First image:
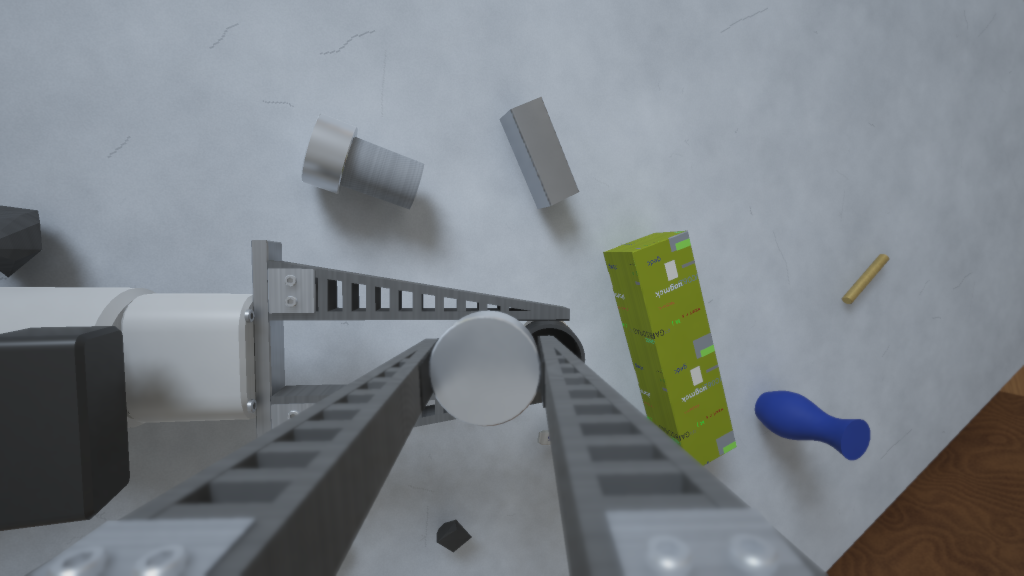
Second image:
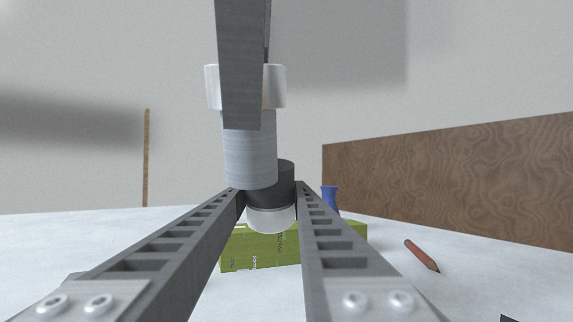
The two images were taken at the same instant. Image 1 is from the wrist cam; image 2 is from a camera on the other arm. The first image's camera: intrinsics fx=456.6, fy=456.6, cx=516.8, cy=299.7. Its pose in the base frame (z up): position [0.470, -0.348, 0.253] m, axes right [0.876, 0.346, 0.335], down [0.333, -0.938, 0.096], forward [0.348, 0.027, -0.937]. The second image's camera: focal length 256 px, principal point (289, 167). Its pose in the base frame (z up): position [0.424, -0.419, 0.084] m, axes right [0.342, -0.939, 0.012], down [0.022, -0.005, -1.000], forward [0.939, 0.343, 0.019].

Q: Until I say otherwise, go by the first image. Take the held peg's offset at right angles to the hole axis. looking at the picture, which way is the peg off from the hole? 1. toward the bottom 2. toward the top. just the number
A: 2
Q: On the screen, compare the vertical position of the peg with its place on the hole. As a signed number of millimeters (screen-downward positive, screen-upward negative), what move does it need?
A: +6 mm
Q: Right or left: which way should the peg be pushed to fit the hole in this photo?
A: It should be pushed to the right.
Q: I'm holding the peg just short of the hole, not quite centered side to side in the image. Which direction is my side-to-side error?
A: Leftward.
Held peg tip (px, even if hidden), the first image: (494, 343)
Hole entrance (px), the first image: (549, 359)
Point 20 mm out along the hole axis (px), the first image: (553, 370)
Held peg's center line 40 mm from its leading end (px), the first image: (487, 364)
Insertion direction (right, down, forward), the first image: [0.01, -0.07, 1.00]
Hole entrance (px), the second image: (269, 165)
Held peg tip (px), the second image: (252, 179)
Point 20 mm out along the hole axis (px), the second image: (267, 129)
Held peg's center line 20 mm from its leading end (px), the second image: (250, 137)
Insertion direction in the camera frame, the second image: [0.01, 0.95, 0.32]
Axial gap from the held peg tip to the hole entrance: 0 mm
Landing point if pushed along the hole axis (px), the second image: (252, 180)
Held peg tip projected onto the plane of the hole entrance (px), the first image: (494, 343)
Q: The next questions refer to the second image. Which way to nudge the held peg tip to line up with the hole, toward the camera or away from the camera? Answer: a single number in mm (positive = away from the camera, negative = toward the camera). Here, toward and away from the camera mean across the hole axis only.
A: 21
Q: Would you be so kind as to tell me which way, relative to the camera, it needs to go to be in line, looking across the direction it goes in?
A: Away from the camera
